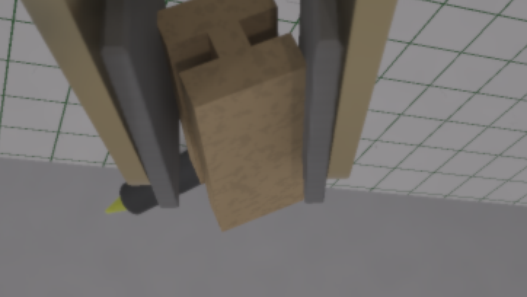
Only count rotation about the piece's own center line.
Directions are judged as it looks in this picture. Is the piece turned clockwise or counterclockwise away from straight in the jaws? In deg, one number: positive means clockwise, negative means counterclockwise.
-21
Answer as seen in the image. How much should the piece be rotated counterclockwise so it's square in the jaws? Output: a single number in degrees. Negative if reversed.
-21
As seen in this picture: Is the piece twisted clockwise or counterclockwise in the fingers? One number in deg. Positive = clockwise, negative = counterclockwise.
-21
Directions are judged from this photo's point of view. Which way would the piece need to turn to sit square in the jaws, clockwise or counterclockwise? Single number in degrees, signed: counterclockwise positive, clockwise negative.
-21
